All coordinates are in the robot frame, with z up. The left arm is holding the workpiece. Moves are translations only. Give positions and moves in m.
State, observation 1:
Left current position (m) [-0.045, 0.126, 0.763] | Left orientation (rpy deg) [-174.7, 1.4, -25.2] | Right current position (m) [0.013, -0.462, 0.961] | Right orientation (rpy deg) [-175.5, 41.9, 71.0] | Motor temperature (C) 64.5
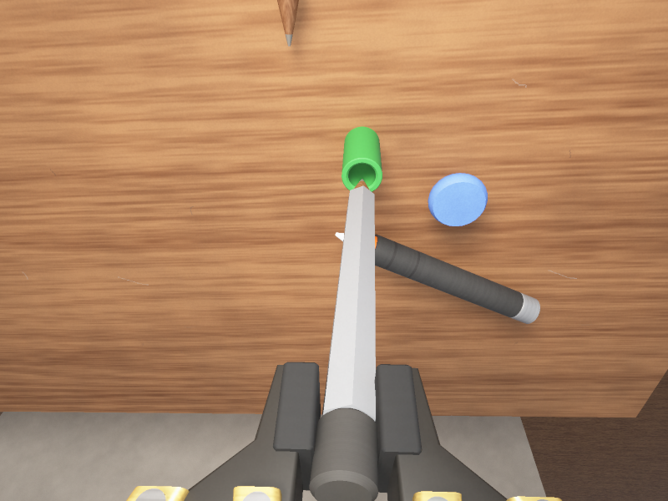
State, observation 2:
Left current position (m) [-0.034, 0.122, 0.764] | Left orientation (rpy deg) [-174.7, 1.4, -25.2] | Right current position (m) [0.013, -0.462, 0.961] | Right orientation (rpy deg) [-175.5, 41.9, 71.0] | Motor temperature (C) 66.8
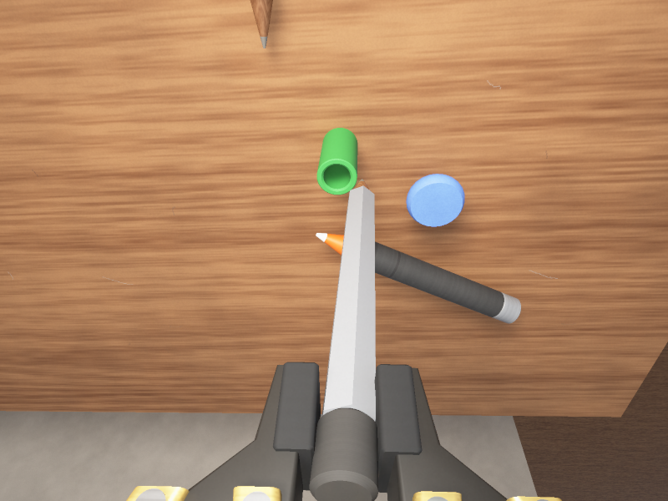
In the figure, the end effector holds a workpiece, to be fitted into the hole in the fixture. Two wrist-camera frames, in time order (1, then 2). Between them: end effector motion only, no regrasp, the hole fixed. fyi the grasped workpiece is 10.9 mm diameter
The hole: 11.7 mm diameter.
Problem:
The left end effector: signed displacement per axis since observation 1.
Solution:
[0.011, -0.004, 0.001]
